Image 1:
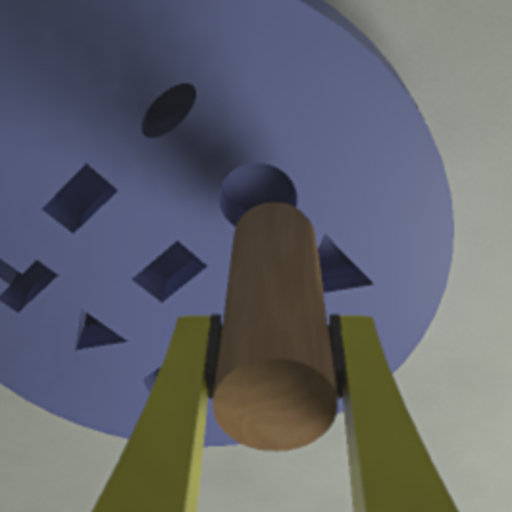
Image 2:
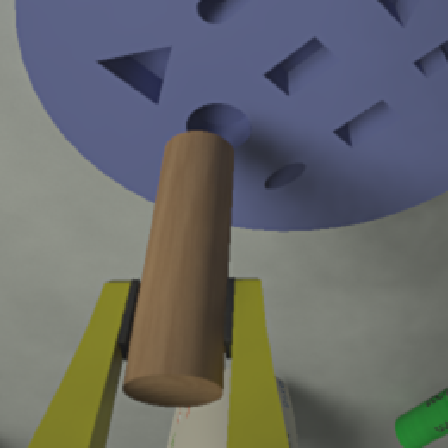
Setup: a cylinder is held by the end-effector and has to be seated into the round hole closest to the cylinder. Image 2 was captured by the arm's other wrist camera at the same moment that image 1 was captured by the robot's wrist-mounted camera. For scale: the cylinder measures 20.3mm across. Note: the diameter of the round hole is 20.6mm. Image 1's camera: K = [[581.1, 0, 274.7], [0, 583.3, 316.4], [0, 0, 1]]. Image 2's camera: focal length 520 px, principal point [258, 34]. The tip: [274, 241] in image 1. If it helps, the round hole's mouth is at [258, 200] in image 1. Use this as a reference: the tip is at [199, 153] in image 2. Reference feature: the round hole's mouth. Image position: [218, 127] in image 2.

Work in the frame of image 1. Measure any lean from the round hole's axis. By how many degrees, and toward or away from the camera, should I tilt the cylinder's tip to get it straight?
5 degrees, toward the camera.
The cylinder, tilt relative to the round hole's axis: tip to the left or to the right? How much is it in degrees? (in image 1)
0 degrees
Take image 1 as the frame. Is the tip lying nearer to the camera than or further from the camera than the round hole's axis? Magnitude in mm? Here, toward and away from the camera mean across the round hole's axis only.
further, 3.5 mm
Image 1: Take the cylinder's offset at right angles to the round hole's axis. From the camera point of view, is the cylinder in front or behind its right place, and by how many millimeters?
Behind, 3.5 mm
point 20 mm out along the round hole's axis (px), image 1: [256, 241]
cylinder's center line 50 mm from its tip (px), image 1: [275, 371]
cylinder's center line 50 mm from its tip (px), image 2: [178, 342]
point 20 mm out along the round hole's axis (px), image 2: [213, 177]
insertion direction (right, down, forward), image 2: [0.00, -0.56, 0.83]
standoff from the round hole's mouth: 14.1 mm
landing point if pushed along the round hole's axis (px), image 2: [204, 119]
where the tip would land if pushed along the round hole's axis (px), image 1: [274, 212]
